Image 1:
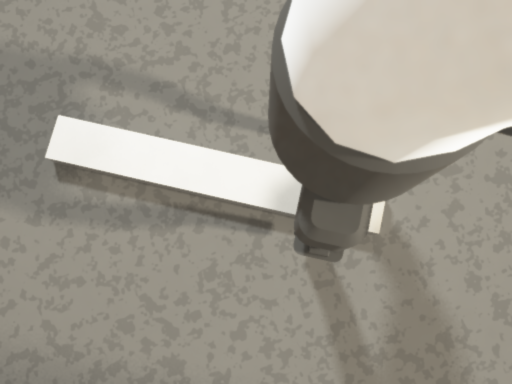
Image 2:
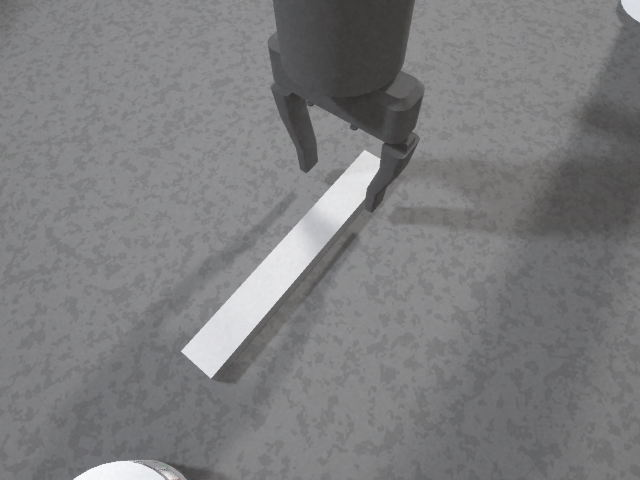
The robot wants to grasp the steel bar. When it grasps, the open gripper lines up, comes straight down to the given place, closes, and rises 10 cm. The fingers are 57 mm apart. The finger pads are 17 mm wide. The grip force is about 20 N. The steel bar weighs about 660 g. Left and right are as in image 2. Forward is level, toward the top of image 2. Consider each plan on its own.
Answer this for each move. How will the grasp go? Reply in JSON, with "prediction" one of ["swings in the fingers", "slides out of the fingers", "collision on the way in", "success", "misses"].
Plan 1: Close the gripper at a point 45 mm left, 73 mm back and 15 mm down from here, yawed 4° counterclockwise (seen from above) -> {"prediction": "success"}
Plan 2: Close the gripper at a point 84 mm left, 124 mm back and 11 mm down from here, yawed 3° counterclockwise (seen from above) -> {"prediction": "swings in the fingers"}
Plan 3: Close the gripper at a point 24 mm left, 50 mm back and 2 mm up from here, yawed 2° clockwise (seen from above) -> {"prediction": "misses"}
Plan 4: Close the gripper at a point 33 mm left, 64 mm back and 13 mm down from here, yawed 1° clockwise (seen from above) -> {"prediction": "success"}
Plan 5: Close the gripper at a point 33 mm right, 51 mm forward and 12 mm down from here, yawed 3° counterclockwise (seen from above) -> {"prediction": "misses"}
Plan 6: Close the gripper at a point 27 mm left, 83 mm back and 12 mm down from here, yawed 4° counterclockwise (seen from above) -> {"prediction": "collision on the way in"}
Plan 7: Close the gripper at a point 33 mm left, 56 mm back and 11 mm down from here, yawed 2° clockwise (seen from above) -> {"prediction": "success"}
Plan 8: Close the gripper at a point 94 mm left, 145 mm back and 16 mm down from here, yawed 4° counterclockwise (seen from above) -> {"prediction": "swings in the fingers"}
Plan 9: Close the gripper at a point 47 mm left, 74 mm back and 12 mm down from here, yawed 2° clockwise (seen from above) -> {"prediction": "success"}
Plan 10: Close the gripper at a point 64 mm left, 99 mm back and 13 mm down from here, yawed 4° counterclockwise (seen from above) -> {"prediction": "swings in the fingers"}
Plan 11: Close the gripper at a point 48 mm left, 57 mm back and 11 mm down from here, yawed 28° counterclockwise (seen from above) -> {"prediction": "collision on the way in"}
